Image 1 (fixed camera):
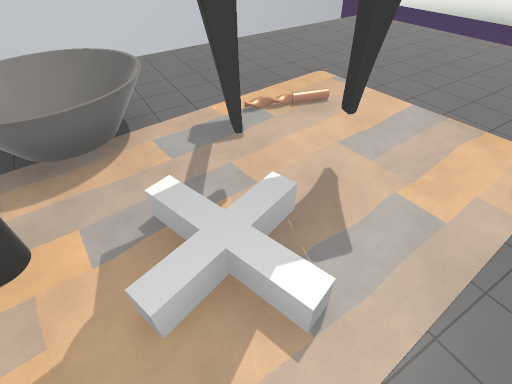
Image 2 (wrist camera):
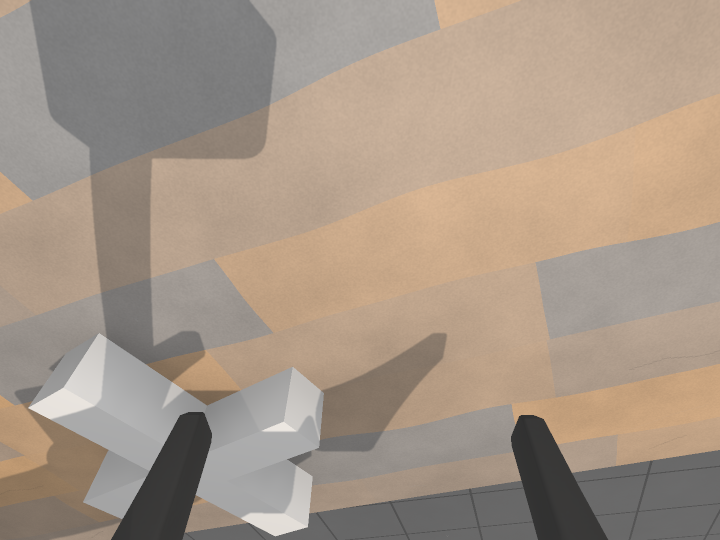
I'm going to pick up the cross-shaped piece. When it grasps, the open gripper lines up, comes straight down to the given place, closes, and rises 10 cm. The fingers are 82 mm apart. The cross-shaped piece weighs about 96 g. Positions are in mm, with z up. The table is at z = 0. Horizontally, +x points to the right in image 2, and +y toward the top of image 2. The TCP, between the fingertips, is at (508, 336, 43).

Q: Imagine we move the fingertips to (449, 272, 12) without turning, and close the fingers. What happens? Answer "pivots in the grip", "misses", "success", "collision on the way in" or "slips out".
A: success

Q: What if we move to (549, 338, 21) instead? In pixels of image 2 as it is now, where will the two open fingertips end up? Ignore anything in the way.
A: (360, 355) and (631, 357)

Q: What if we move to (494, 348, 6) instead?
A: (189, 296) and (447, 298)
